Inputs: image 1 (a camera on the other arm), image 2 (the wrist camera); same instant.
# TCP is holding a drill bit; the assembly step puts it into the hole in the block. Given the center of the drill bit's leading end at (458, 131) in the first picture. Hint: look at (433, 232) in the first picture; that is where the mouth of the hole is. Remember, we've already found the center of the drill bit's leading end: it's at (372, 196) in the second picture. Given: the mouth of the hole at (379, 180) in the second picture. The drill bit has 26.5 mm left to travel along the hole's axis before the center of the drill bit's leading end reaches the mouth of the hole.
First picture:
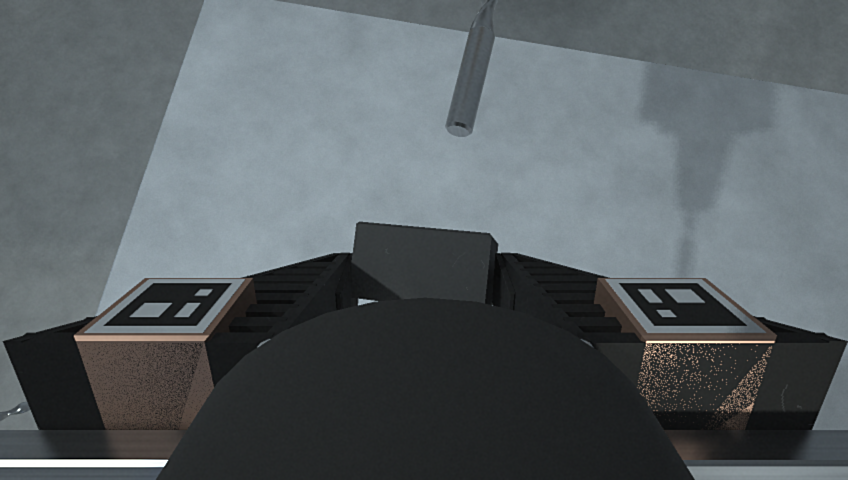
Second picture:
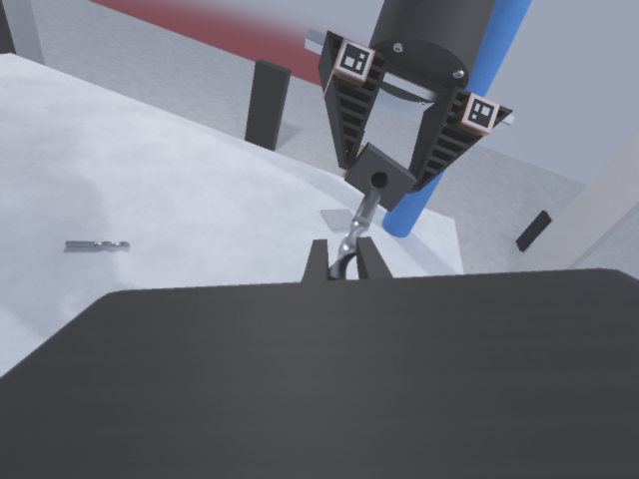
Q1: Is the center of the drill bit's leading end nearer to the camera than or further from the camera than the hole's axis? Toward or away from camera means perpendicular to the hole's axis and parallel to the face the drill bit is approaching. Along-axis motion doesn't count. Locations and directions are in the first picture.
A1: Further
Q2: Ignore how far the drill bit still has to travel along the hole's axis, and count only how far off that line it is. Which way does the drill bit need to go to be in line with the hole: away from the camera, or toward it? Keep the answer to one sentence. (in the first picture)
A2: It needs to go toward the camera.
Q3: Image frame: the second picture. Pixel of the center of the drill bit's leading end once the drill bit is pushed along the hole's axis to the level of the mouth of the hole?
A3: (371, 181)
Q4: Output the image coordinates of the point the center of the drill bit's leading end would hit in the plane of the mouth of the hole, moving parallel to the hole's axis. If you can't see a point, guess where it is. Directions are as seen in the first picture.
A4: (446, 234)
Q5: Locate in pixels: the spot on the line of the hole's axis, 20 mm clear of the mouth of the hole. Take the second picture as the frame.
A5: (381, 191)
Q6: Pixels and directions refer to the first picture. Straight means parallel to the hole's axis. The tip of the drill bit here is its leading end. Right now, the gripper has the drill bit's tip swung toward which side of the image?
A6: Left
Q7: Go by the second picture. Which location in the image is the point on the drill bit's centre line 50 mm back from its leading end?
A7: (347, 253)
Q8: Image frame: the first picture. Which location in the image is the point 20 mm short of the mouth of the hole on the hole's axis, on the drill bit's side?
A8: (441, 152)
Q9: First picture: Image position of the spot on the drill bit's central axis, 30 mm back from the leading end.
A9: (482, 32)
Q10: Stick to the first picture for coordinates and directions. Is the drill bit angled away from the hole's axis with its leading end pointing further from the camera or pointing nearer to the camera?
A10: Nearer
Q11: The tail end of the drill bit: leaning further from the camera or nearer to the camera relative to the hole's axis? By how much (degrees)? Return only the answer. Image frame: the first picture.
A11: Further, 9 degrees
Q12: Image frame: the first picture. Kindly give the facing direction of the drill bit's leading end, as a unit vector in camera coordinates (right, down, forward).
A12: [-0.24, 0.95, -0.22]
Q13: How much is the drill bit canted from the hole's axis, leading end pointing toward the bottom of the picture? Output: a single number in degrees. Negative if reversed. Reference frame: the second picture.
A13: -6
